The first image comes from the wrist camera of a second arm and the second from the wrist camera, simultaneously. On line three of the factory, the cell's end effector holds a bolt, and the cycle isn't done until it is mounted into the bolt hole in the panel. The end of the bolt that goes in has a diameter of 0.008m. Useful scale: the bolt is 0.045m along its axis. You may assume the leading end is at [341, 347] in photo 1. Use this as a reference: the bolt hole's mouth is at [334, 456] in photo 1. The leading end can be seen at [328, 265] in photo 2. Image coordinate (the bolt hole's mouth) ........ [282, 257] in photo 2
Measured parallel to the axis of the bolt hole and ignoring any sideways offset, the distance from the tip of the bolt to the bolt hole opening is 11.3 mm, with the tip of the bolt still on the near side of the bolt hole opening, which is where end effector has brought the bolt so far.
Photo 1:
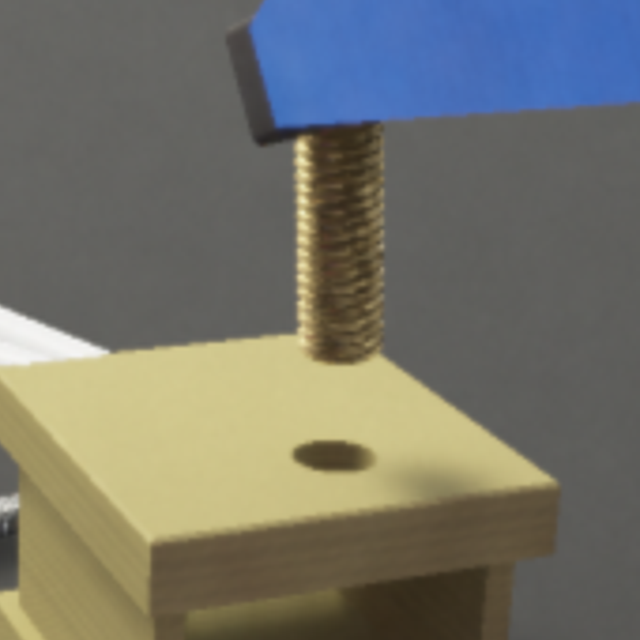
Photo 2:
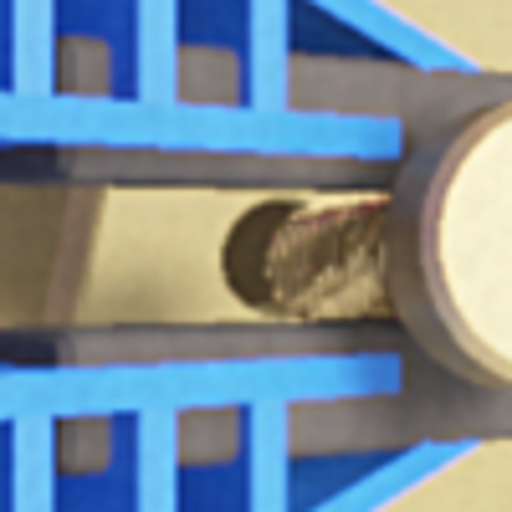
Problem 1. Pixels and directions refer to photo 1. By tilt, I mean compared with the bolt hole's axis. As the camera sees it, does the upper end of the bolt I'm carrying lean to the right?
No
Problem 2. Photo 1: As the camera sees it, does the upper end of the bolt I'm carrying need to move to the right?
Yes
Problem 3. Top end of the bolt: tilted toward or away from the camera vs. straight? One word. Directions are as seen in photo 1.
toward
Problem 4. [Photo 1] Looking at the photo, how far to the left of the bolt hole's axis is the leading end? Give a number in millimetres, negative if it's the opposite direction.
0.0
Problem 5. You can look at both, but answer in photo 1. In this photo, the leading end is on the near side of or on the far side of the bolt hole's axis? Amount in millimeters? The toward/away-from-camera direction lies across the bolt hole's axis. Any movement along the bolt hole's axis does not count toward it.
near side, 0.9 mm
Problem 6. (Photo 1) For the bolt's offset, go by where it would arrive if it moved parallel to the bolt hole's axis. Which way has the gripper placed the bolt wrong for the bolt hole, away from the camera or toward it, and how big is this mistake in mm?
Toward the camera, 0.9 mm.
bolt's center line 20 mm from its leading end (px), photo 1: [339, 145]
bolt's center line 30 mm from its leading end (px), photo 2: [479, 250]
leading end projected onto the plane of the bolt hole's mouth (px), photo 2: [271, 249]
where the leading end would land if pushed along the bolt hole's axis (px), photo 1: [334, 460]
